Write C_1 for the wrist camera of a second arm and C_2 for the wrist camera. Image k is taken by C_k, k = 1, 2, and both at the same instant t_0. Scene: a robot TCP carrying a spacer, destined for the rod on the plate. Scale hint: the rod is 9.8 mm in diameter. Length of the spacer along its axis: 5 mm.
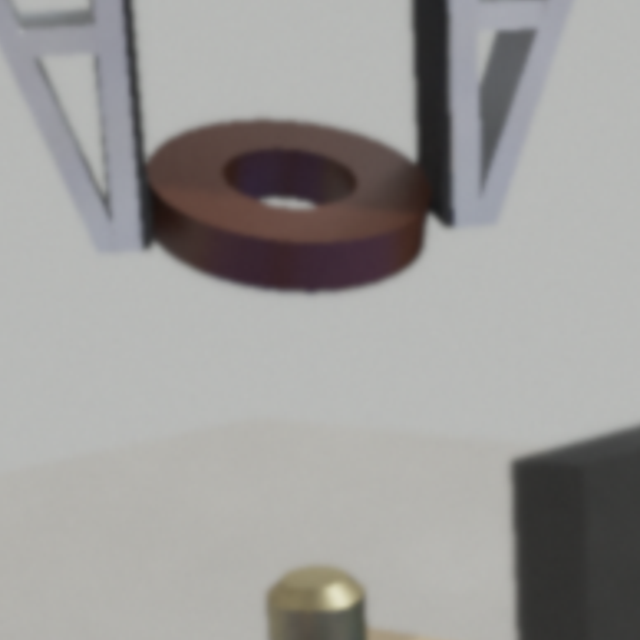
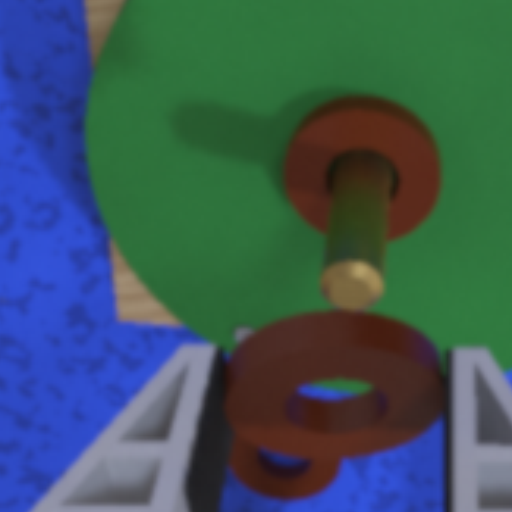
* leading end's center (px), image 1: (285, 229)
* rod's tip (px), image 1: (314, 577)
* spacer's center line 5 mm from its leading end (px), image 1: (289, 181)
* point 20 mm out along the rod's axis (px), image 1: (303, 376)
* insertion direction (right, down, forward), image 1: [0.04, 0.93, 0.36]
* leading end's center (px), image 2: (334, 371)
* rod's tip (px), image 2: (350, 293)
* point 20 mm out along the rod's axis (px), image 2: (341, 380)
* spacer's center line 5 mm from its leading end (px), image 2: (336, 404)
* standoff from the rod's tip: 31.6 mm
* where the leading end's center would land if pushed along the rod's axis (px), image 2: (350, 228)
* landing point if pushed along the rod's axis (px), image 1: (303, 537)
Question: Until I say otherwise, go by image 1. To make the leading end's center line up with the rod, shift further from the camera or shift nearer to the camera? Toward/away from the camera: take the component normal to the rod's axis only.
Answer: nearer
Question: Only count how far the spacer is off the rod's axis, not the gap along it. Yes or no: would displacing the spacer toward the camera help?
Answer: Yes
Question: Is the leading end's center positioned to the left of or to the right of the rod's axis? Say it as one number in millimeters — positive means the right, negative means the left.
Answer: -0.8
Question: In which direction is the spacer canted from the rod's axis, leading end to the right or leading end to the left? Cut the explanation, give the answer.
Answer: left
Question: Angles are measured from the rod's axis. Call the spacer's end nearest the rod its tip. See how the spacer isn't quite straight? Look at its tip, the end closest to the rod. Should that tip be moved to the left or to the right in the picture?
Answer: Right
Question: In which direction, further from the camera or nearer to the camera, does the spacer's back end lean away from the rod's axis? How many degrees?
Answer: nearer, 15.0°
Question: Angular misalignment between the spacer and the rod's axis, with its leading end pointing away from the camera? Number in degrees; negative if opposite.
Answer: 15.0
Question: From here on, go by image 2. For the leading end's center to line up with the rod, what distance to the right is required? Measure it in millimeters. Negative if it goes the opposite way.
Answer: 1.1
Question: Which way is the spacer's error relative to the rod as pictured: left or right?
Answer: Left
